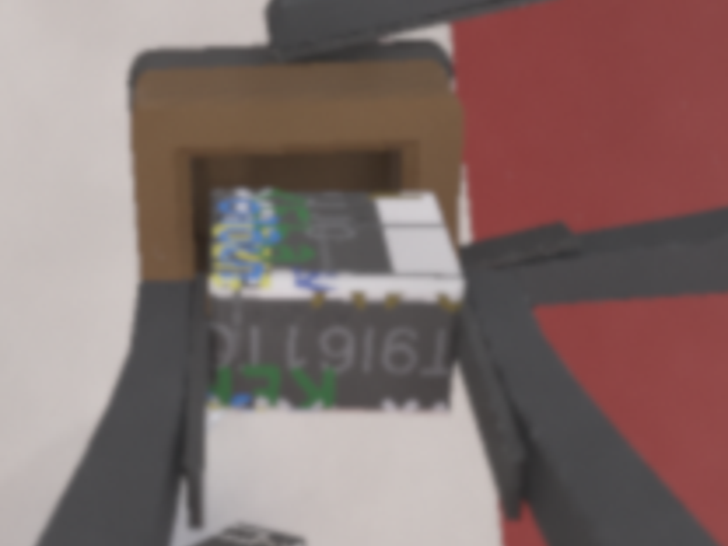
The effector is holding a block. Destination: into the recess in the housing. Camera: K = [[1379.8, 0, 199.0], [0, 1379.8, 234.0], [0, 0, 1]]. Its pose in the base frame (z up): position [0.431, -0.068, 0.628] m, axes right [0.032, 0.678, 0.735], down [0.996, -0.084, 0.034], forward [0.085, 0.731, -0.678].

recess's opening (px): (297, 219)
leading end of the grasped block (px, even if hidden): (318, 250)
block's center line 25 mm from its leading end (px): (332, 344)
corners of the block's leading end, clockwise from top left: (219, 194), (423, 198), (414, 304), (217, 300)
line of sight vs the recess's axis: 24°
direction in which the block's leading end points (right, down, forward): [0.02, -0.41, 0.91]

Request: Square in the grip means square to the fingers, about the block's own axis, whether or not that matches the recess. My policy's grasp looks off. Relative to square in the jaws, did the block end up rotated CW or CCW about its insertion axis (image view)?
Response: CW

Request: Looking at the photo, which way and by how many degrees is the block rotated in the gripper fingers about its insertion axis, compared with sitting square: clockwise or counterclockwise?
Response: clockwise, 3°

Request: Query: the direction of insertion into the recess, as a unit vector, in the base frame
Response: [-0.33, 0.71, -0.62]

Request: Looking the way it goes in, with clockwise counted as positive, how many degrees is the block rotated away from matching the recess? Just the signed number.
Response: +3

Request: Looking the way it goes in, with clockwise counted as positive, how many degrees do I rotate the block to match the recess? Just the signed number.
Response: -3

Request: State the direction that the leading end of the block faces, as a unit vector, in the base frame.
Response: [-0.33, 0.71, -0.62]

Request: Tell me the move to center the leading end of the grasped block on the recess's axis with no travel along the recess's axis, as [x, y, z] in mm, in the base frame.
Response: [0.3, -1.4, -1.7]
